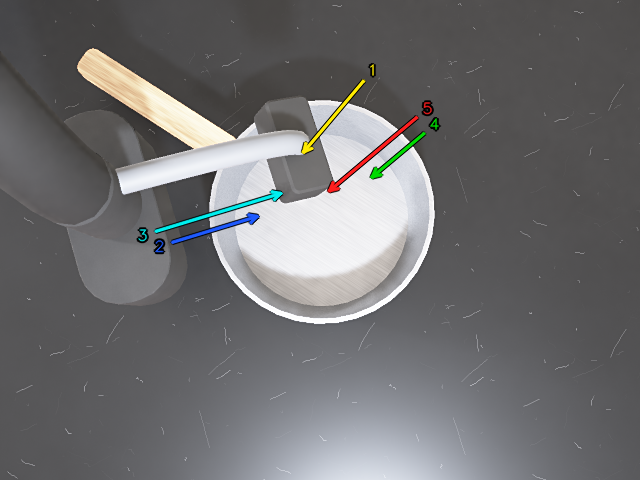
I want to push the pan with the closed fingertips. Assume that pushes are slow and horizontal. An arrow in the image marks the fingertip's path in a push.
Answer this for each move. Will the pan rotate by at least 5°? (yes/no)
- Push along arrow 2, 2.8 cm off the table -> no
